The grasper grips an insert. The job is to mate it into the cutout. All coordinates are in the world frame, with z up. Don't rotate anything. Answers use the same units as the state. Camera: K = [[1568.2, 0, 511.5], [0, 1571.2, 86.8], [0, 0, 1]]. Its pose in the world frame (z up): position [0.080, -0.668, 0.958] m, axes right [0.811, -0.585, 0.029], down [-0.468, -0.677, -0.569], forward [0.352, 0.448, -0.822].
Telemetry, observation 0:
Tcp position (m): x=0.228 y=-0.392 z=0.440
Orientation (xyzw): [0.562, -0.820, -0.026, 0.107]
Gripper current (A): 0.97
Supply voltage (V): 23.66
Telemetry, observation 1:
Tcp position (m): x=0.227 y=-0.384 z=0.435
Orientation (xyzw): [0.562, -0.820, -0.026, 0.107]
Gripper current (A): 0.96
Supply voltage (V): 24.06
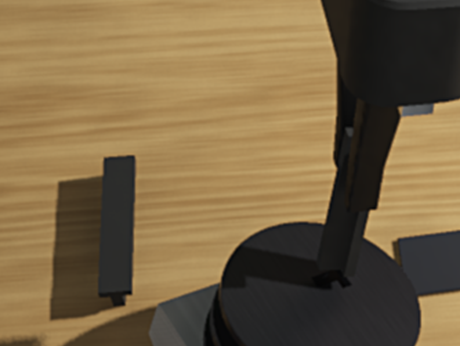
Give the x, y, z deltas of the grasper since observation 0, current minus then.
x=-0.001 y=0.008 z=-0.005

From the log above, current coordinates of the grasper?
x=0.227 y=-0.384 z=0.435
